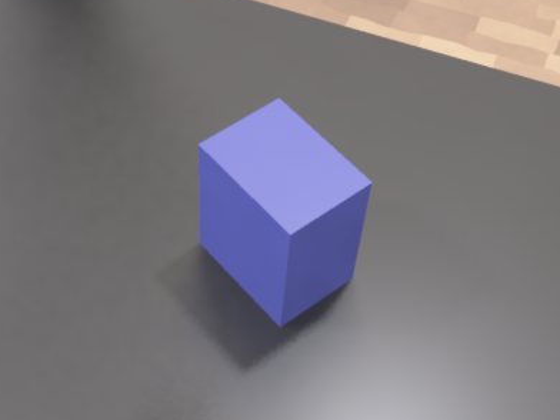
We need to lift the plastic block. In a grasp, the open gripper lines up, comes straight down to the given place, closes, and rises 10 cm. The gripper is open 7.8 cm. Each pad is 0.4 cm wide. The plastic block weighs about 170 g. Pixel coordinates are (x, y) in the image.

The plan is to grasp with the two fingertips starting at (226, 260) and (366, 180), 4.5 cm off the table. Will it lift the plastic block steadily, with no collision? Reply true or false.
true
